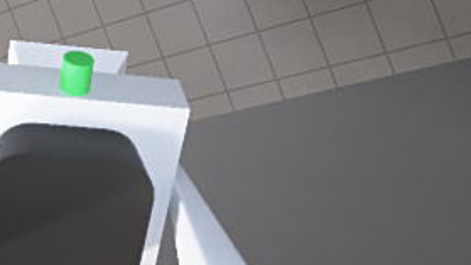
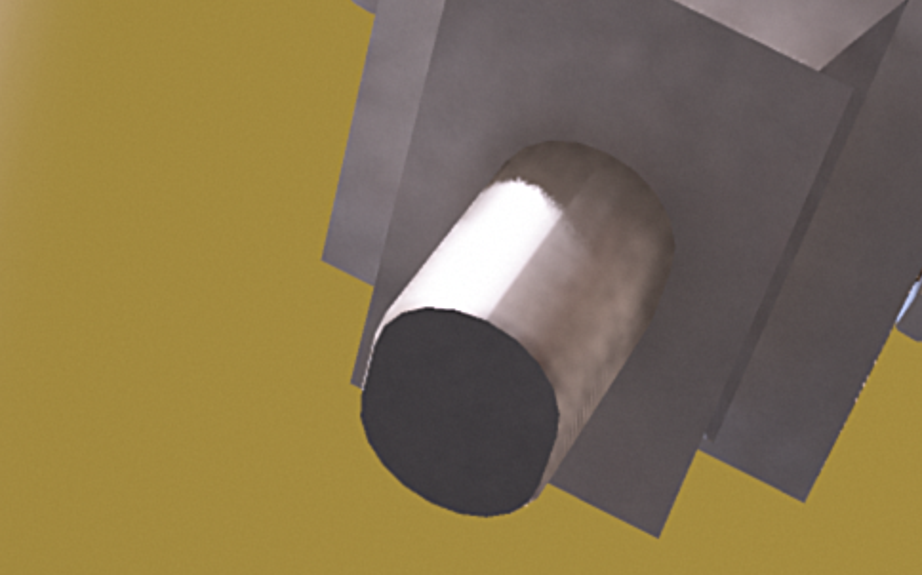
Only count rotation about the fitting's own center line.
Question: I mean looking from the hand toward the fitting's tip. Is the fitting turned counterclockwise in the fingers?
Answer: no

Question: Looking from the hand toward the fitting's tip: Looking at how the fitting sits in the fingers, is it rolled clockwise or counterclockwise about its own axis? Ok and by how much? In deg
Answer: clockwise, 7°
